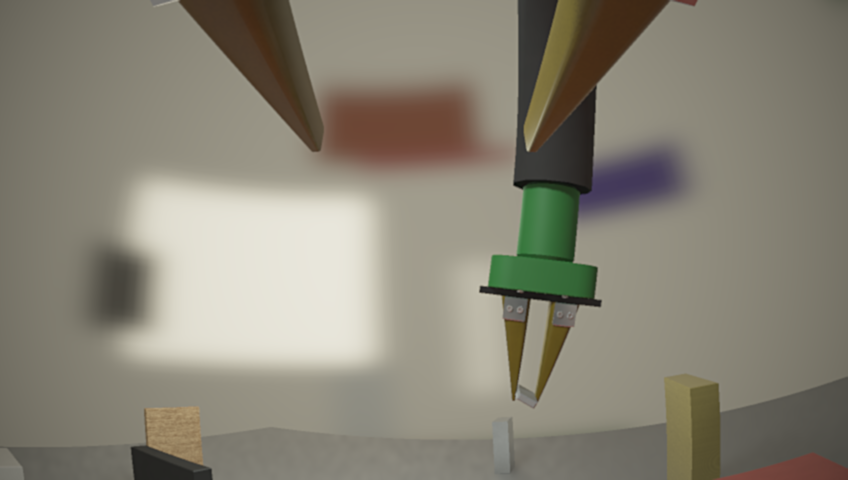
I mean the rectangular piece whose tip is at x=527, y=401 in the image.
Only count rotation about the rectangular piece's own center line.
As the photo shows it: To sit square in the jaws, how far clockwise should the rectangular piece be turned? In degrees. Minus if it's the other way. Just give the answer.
-22.6
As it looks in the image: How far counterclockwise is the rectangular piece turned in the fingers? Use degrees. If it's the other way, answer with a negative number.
-22.6
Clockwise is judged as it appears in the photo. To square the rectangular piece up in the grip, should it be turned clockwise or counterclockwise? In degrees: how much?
22.6° counterclockwise
